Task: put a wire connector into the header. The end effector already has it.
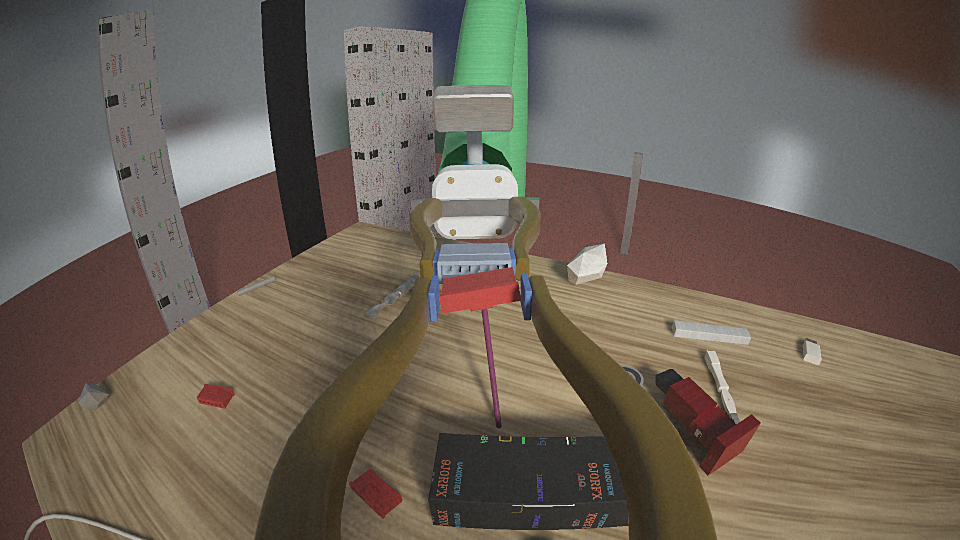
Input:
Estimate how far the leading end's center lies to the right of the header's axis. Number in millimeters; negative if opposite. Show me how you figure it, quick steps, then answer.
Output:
Leading end at [479, 279], header at [474, 272]
Gap along the axis ≈ 11.0 mm
Pushed straight in, it lands at [479, 269]
Its miss has a component of 5.0 px right
Scale that way ≈ 2.32 px/mm
Offset = 5.0 / 2.32 = 2.2 mm
Answer: 2.2
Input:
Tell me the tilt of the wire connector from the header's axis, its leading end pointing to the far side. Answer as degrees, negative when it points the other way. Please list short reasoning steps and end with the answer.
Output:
Leading end at [479, 279]
10 mm back along its center line: [479, 290]
If it were straight, that would be at [479, 290]
The difference has a component of 0.0 px to the near side
At about 2.35 px/mm, that's 0.0 / 2.35 = 0.0 mm
Its back end leans asin(0.0 / 10) = 0° that way
Answer: 0
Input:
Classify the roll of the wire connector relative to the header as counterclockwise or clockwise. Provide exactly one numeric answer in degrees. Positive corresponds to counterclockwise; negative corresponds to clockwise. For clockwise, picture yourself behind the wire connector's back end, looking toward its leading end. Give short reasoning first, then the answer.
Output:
Across its leading end, its midline runs from [445, 285] to [514, 274]
Matched to the header, that would run from [444, 280] to [514, 279]
So it's rolled about 9° counterclockwise
Answer: 9
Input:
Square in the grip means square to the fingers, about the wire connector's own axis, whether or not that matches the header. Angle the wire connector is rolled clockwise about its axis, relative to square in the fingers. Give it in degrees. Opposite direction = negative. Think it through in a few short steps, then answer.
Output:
Across its leading end, its midline runs from [445, 285] to [514, 274]
Square in the fingers, that would run from [444, 280] to [514, 279]
So it's rolled about 9° counterclockwise
Answer: -9
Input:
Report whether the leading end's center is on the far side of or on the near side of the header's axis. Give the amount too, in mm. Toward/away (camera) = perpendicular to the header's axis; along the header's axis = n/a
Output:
near side, 1.7 mm
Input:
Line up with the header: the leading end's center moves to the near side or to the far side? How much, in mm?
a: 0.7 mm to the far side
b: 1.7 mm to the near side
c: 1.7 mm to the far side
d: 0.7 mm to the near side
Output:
c
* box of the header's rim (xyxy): [440, 264, 507, 281]
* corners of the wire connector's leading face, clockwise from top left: [443, 278], [512, 266], [515, 281], [447, 292]
